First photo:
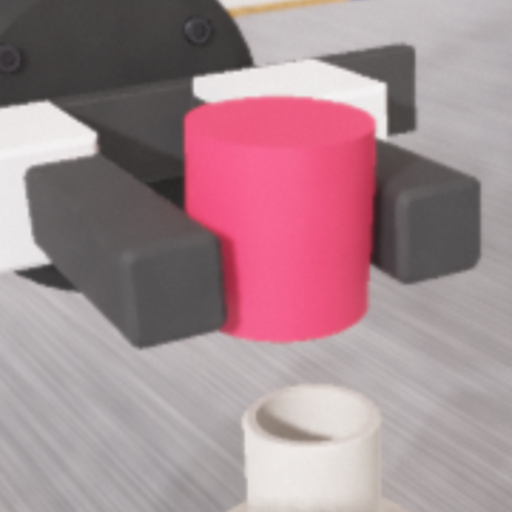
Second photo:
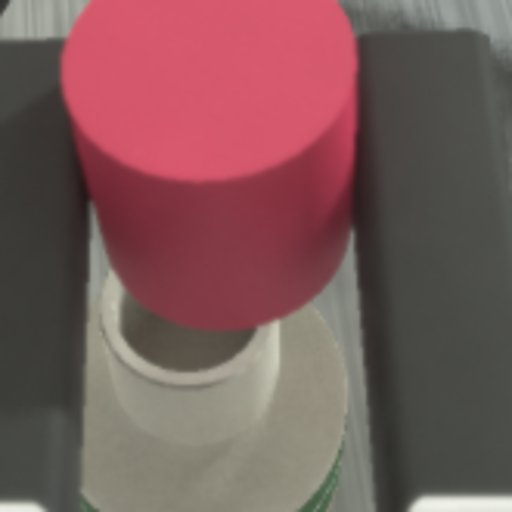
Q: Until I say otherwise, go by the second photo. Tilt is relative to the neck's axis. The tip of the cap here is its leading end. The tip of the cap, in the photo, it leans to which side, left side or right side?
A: right
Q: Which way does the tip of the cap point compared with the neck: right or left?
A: Right
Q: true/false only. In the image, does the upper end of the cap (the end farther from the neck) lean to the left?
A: true
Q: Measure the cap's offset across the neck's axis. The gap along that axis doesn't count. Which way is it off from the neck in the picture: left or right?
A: Right
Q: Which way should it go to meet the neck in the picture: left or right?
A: Left
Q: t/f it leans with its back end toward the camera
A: false
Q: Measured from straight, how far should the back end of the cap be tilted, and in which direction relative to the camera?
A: 2°, toward the camera
